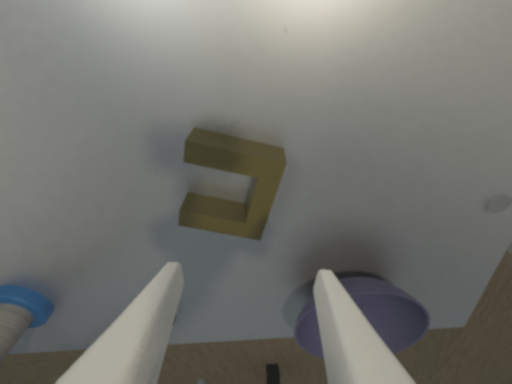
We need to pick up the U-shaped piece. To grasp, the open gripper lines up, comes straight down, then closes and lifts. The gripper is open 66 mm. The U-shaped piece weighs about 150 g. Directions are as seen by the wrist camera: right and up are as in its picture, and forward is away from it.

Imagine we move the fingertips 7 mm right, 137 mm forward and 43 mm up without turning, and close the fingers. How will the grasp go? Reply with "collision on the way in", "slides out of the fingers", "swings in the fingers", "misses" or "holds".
holds

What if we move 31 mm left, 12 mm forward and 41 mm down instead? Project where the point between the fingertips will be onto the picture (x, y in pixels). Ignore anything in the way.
(193, 343)

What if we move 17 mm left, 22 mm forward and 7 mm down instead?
(221, 276)

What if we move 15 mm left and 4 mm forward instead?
(219, 273)

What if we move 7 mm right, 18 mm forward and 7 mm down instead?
(263, 277)

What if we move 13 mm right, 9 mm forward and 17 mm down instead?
(274, 302)

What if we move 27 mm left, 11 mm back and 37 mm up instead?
(188, 202)

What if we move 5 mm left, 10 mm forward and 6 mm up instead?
(240, 259)

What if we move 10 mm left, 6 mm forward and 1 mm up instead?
(231, 270)
